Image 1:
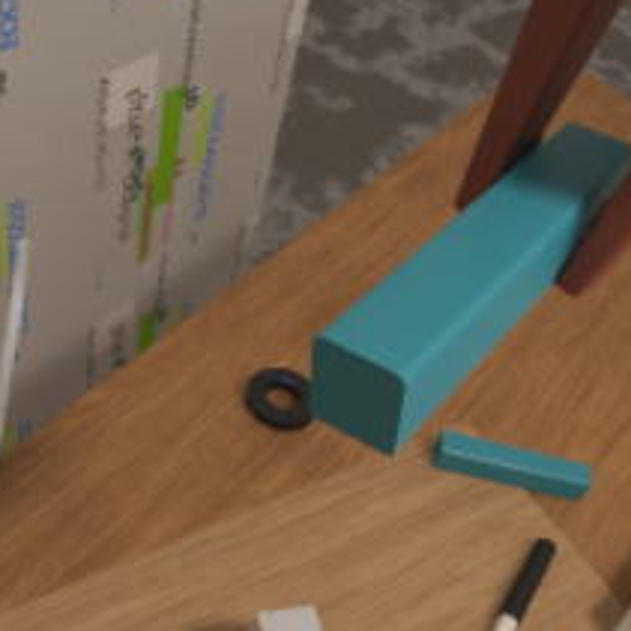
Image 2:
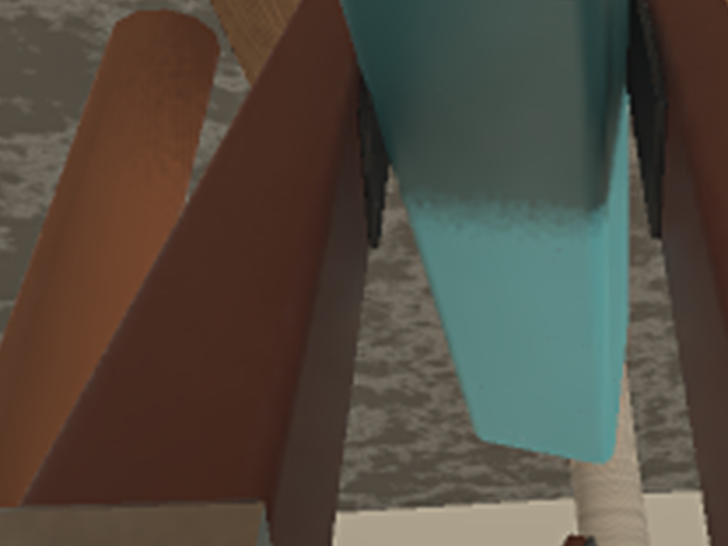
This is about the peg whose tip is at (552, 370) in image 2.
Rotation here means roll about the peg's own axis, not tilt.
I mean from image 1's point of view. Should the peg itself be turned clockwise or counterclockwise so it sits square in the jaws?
Clockwise
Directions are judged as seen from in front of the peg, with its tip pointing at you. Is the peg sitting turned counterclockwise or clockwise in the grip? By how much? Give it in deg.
Counterclockwise, 12 degrees
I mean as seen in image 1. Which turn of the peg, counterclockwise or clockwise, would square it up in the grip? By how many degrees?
Clockwise, 12 degrees
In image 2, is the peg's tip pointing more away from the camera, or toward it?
Away
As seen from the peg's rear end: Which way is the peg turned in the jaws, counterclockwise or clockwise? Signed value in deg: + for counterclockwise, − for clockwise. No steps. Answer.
-12
